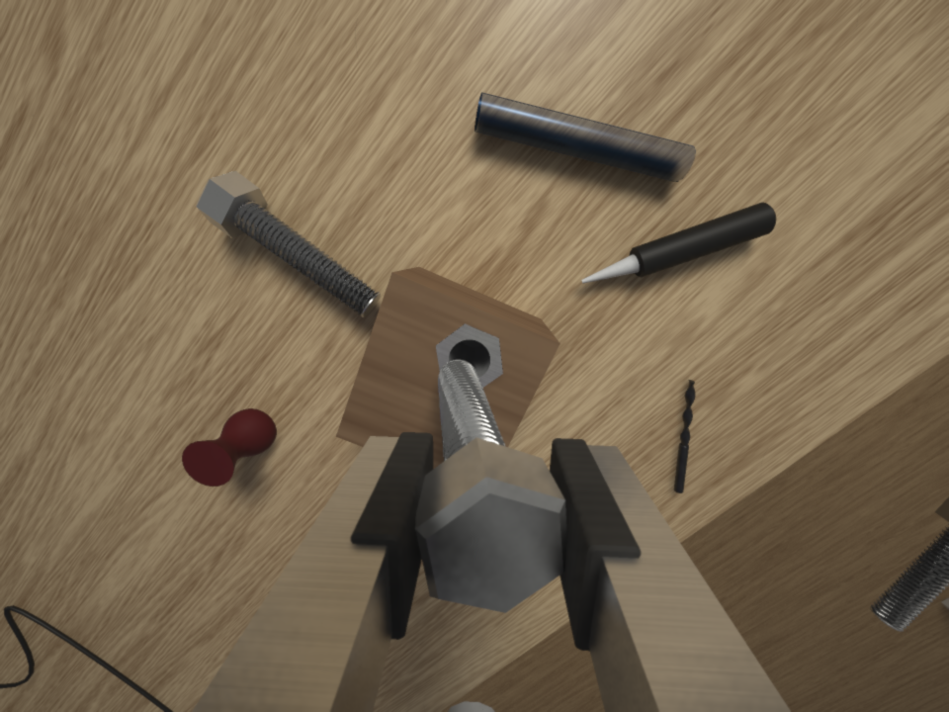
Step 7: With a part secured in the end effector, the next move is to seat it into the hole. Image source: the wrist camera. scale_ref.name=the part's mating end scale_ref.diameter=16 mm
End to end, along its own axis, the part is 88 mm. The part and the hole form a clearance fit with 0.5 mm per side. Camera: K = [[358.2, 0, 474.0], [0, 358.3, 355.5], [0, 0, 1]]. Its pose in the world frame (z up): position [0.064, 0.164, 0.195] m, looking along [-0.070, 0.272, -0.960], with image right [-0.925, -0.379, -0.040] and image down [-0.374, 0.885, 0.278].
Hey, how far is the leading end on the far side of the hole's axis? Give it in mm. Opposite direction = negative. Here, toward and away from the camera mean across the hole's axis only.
7.0

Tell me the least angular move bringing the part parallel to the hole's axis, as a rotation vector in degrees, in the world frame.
[-3, 9, 0]

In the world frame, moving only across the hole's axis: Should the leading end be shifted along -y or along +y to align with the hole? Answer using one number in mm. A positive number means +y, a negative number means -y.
-7.5

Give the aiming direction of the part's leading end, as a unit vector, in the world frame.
[0.15, 0.06, -0.99]

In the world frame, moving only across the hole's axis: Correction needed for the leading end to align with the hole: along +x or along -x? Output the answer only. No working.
-x

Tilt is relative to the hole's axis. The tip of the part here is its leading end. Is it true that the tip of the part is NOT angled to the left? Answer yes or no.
no

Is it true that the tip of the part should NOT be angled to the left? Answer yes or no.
yes
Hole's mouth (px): [469, 359]
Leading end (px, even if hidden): [457, 377]
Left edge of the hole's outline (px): [449, 355]
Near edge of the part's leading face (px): [461, 360]
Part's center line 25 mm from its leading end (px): [463, 403]
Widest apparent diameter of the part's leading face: 36 px
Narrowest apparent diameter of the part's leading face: 34 px
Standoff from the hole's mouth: 4.0 mm
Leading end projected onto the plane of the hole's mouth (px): [458, 374]
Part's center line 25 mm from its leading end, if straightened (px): [451, 402]
